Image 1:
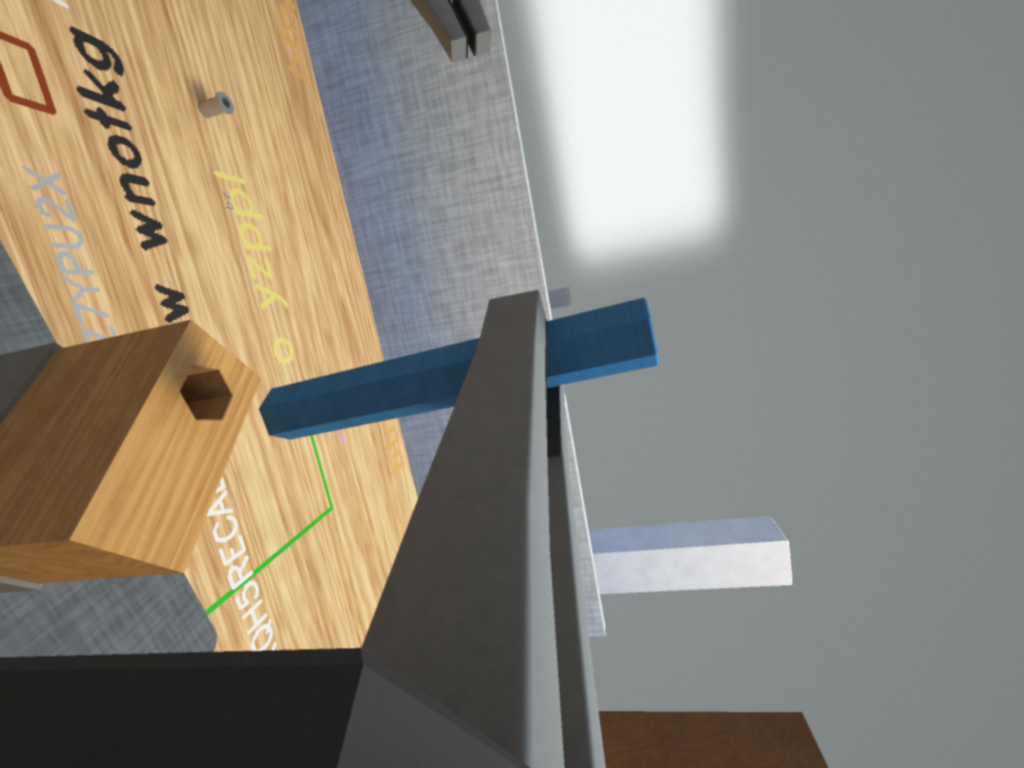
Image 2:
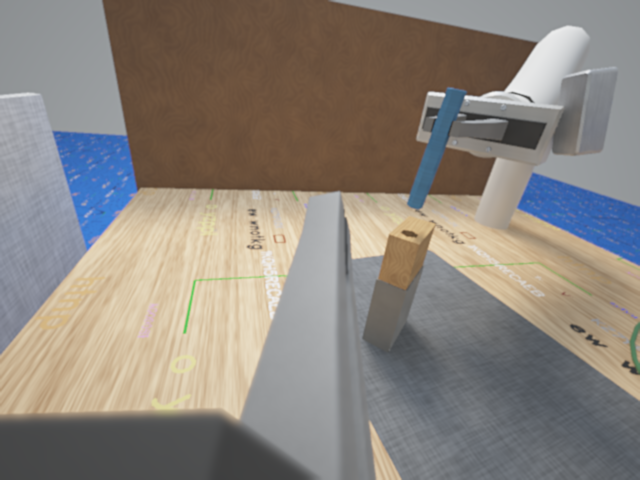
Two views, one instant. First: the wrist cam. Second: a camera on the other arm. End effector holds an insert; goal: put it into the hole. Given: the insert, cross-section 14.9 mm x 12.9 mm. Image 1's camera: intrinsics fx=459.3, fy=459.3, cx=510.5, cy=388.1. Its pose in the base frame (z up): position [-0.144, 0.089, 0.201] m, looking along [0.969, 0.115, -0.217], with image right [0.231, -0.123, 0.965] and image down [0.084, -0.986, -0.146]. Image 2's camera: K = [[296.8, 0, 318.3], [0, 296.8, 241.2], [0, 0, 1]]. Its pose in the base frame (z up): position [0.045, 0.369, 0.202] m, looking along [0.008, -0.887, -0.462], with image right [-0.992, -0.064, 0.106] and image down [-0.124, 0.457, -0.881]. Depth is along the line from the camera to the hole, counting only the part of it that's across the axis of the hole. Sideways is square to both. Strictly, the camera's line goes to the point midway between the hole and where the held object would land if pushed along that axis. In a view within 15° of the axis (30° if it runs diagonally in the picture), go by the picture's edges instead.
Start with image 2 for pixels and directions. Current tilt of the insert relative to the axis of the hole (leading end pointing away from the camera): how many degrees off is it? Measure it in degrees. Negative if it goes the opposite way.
+1
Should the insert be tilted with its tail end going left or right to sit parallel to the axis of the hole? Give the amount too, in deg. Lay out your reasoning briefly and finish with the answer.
Leading end at (414, 206)
50 mm back along its center line: (433, 152)
If it were straight, that would be at (429, 151)
The difference has a component of 4.9 px right
At about 1.23 px/mm, that's 4.9 / 1.23 = 4.0 mm
Its tail end leans asin(4.0 / 50) = 5° that way, so its leading end points left
Answer: left, 5°
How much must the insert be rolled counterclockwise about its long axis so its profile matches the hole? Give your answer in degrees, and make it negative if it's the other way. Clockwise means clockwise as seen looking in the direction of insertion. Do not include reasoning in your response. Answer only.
+11
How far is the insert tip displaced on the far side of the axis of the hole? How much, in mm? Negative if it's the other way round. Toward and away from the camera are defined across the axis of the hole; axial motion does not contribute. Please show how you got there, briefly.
Image 2: leading end at (414, 206), hole at (409, 233)
Image 1: leading end at (279, 414), hole at (208, 393)
Let g be the gap along the axis, d the offset away from image 2's camera, and s the offset to the right in image 2
s ≈ -2.2 mm
In image 2 it looks 25.3 mm out along the axis: 0.92 g + 0.39 d = 25.3
In image 1 it looks 9.0 mm across the axis (down is positive): 0.86 d - 0.5 s = 9.0
Solving: g = 23.6 mm, d = 9.2 mm
Answer: +9.2
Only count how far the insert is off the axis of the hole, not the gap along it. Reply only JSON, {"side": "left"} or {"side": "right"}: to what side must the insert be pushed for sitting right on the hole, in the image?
{"side": "right"}
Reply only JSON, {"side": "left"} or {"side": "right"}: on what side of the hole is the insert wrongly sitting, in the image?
{"side": "left"}
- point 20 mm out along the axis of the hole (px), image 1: (267, 382)
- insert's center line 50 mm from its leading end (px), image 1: (445, 377)
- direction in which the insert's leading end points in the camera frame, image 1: [-0.94, 0.19, 0.28]
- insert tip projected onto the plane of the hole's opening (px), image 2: (408, 229)
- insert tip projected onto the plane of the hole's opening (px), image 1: (208, 425)
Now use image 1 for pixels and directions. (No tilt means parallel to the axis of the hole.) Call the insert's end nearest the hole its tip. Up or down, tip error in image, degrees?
Down 3°
